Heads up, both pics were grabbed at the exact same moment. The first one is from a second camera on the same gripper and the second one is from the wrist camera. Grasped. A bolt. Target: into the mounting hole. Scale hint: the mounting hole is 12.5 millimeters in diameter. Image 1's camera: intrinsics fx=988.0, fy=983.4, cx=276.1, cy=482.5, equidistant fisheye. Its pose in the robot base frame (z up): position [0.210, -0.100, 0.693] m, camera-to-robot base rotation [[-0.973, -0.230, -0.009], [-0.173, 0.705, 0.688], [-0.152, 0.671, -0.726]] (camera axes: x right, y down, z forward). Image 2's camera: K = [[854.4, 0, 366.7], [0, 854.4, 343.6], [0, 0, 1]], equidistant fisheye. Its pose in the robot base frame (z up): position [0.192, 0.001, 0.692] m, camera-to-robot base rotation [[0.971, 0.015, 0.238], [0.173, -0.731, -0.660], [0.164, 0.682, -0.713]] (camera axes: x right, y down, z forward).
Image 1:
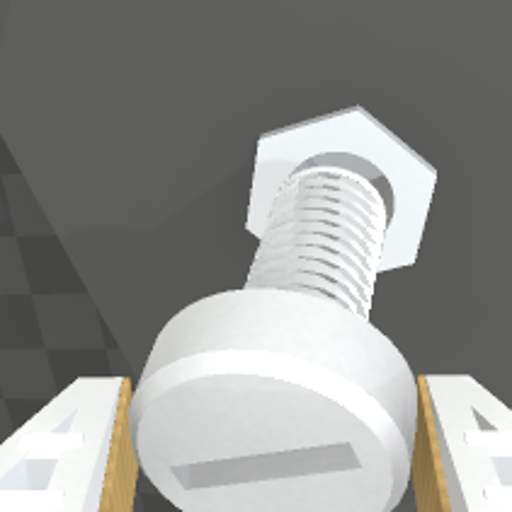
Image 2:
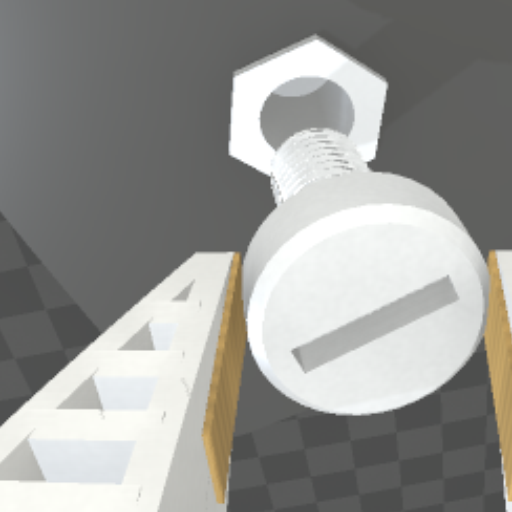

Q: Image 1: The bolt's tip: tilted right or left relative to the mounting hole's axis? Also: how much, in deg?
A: right, 1 degree
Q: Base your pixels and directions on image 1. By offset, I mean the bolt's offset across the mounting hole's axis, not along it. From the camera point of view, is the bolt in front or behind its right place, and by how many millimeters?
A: In front, 3 mm
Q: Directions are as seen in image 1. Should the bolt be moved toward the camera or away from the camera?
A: away from the camera
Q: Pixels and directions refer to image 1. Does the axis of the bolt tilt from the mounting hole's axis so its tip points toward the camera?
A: yes
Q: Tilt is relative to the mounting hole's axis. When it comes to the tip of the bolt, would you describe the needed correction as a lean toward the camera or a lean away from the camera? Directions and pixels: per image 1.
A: Away
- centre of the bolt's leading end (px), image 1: (331, 211)
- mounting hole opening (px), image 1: (338, 202)
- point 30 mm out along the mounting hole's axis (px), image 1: (303, 354)
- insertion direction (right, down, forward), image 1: [0.15, -0.67, 0.73]
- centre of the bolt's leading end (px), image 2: (316, 169)
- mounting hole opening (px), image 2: (307, 118)
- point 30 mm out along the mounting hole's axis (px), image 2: (339, 257)
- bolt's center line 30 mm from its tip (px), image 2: (364, 295)
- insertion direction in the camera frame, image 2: [-0.16, -0.68, 0.71]
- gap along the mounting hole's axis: 8 mm
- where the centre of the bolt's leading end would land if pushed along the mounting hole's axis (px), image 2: (308, 138)
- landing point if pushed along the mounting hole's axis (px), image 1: (338, 178)
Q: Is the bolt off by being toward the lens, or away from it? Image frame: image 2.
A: Away from the lens, 3 mm.
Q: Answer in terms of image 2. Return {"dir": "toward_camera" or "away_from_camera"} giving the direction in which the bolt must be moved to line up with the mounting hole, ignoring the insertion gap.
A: {"dir": "toward_camera"}
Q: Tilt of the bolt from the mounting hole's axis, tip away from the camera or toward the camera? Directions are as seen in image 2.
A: away
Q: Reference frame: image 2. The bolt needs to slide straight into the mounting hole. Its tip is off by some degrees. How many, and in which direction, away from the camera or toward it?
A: 8 degrees, away from the camera.
